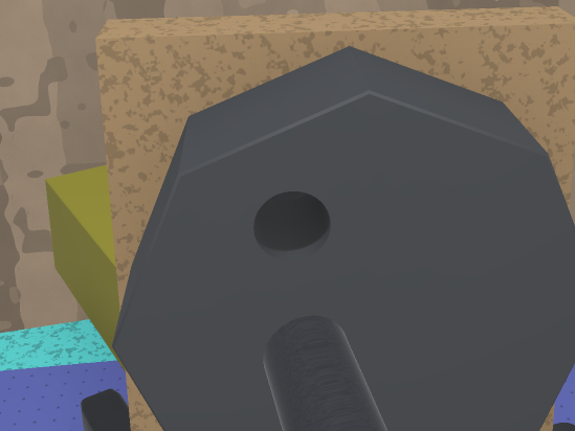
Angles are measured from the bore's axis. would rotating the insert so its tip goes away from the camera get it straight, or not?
yes
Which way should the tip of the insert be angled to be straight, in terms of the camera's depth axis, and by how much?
Away from the camera, 4°
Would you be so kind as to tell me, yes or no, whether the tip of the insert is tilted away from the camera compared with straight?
No
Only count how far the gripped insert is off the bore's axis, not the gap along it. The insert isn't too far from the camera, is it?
Yes, it is.
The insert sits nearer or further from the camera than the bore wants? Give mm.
Further, 3.1 mm.
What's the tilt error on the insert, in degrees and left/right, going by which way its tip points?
9° left
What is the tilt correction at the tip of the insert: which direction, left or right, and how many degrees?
Right, 9°
